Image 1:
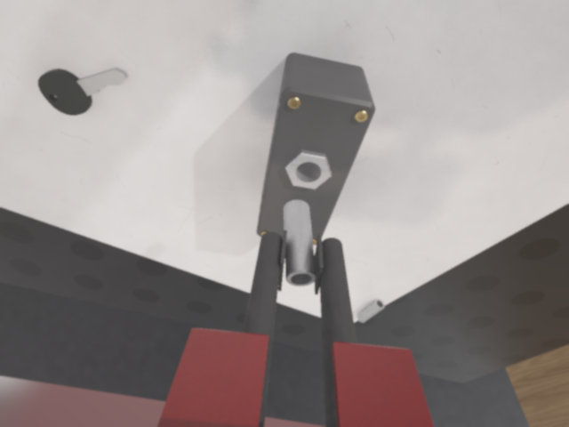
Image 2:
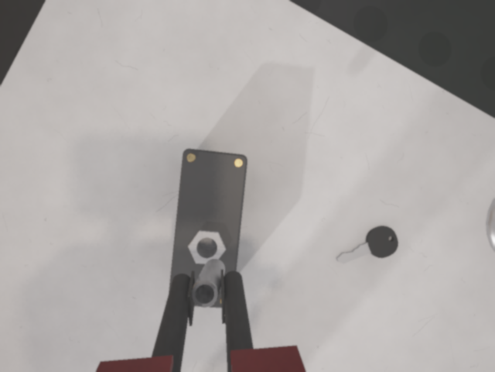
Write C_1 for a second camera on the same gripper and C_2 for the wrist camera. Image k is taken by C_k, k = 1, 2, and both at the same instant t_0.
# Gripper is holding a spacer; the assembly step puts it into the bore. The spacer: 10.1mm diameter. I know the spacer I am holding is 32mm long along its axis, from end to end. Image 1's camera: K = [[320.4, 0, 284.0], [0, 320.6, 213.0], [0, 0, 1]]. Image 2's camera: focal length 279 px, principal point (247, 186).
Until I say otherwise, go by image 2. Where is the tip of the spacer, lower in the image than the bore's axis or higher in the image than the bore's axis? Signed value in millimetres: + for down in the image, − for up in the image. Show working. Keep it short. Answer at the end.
Tip at (214, 269), bore at (206, 247)
Gap along the axis ≈ 28.3 mm
Pushed straight in, it lands at (216, 253)
Its miss has a component of 6.2 px down in the image
Scale that way ≈ 1.72 px/mm
Offset = 6.2 / 1.72 = 3.6 mm
Answer: 3.6

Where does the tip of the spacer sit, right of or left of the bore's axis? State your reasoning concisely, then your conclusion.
Tip at (214, 269), bore at (206, 247)
Gap along the axis ≈ 28.3 mm
Pushed straight in, it lands at (216, 253)
Its miss has a component of 9.4 px right
Scale that way ≈ 1.73 px/mm
Offset = 9.4 / 1.73 = 5.4 mm
Answer: right

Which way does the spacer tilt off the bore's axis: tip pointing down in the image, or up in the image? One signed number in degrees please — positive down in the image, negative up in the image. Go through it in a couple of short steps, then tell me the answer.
Tip at (214, 269)
30 mm back along its center line: (205, 292)
If it were straight, that would be at (211, 294)
The difference has a component of 2.1 px up in the image
At about 2.67 px/mm, that's 2.1 / 2.67 = 0.8 mm
Its back end leans asin(0.8 / 30) = 2° that way, so its tip points down in the image
Answer: 2

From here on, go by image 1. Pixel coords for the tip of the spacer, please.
(296, 209)

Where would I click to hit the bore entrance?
(308, 172)

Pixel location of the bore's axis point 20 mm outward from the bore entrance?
(308, 202)

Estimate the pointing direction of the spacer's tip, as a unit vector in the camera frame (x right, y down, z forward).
[-0.02, -0.74, 0.67]

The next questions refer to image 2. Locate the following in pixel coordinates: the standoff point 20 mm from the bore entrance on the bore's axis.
(204, 257)

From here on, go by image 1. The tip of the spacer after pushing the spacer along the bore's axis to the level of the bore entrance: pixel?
(297, 165)
